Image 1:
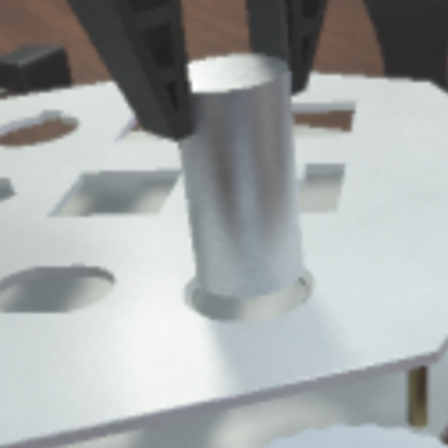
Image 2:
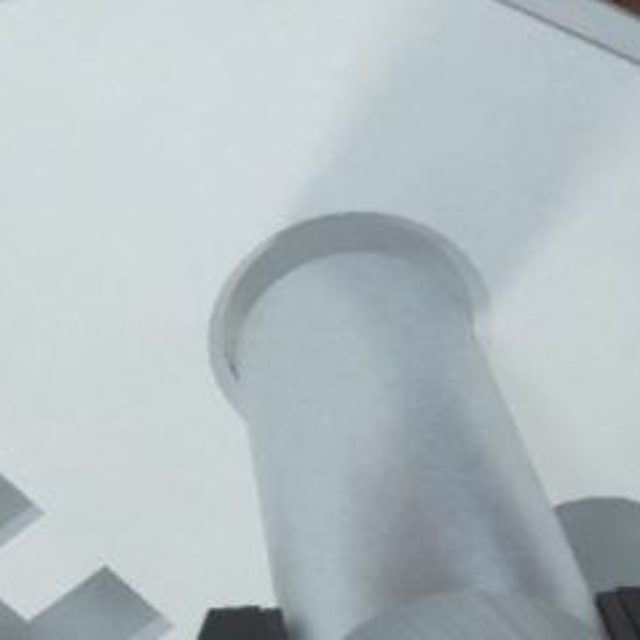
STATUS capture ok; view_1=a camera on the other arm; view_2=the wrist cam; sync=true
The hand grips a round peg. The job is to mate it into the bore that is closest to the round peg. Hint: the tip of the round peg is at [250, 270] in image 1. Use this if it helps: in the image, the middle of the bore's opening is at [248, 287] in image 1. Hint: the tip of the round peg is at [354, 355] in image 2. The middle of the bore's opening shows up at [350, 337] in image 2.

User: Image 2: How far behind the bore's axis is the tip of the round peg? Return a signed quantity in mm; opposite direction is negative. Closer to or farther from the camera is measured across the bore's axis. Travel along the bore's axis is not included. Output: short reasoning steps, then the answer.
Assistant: Image 2: tip at [354, 355], bore at [350, 337]
Image 1: tip at [250, 270], bore at [248, 287]
Let g be the gap along the axis, d the offset away from image 2's camera, and s the offset to the right in image 2
s ≈ -0.1 mm
In image 2 it looks 2.0 mm out along the axis: 0.58 g + 0.82 d = 2.0
In image 1 it looks 4.1 mm out along the axis: 0.88 g + 0.29 d - 0.38 s = 4.1
Solving: g = 5.0 mm, d = -1.1 mm
=> -1.1
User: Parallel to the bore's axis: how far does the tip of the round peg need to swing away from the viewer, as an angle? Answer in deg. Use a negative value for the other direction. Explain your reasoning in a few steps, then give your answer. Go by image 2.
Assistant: Tip at [354, 355]
30 mm back along its center line: [408, 538]
If it were straight, that would be at [408, 538]
The difference has a component of 0.0 px toward the viewer
At about 8.3 px/mm, that's 0.0 / 8.3 = 0.0 mm
Its rear end leans asin(0.0 / 30) = 0° that way
=> 0
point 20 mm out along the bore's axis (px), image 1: [240, 216]
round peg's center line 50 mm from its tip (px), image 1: [229, 77]
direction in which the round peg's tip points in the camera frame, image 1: [0.10, 0.88, 0.47]
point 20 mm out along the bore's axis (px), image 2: [382, 445]
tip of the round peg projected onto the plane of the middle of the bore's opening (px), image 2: [347, 330]
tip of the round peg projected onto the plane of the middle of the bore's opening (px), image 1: [252, 287]
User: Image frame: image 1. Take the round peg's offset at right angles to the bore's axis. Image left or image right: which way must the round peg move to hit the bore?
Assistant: Image left
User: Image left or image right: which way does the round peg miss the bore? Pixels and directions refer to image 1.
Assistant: Image right
